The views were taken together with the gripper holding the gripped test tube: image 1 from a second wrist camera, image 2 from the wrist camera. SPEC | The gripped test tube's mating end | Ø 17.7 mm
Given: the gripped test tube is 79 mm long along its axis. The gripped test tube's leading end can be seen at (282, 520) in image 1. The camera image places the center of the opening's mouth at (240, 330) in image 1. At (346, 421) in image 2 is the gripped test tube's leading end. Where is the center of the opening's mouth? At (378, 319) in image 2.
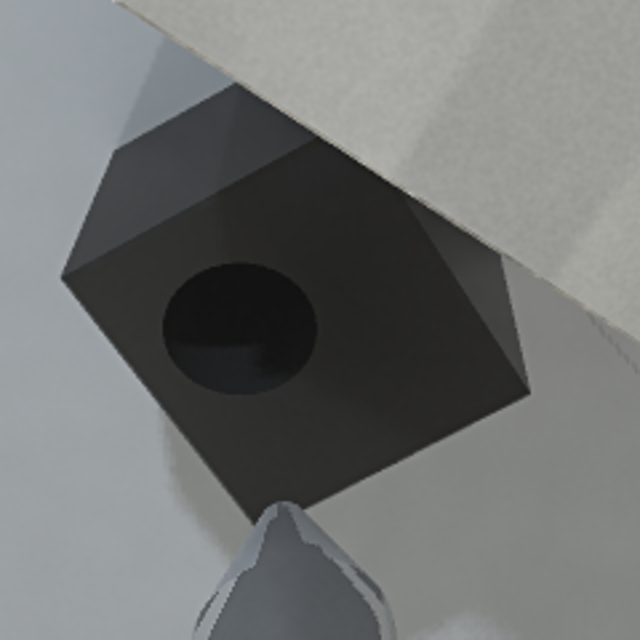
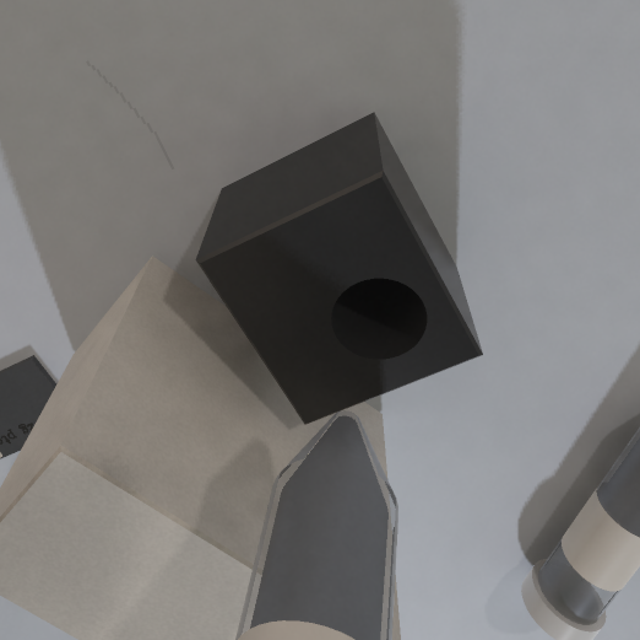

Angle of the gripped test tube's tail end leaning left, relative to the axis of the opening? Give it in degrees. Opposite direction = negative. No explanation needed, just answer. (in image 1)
-6
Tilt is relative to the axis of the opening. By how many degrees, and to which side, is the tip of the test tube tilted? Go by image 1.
6° to the left
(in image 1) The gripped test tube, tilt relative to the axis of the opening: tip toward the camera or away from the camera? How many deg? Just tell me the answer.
away, 4°
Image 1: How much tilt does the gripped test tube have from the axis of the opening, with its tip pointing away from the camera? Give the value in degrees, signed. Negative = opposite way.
+4
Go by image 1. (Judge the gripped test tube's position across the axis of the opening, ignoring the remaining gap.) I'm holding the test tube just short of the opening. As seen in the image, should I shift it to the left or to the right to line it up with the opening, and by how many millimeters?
To the left, 6.9 mm
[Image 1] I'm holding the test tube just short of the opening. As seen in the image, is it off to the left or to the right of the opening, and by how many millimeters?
To the right, 6.9 mm
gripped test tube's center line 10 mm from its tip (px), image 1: (289, 593)
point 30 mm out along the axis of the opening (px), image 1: (213, 503)
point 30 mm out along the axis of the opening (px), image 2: (388, 425)
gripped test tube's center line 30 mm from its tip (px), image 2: (320, 599)
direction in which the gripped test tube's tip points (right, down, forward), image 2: [0.19, -0.43, 0.88]
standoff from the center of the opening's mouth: 31.2 mm
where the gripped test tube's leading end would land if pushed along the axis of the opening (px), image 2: (344, 312)
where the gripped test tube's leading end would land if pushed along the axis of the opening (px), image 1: (296, 338)
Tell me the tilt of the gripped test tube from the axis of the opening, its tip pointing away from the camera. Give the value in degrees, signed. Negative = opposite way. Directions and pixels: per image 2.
-3
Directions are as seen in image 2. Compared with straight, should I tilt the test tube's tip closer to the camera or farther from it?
Farther from the camera.
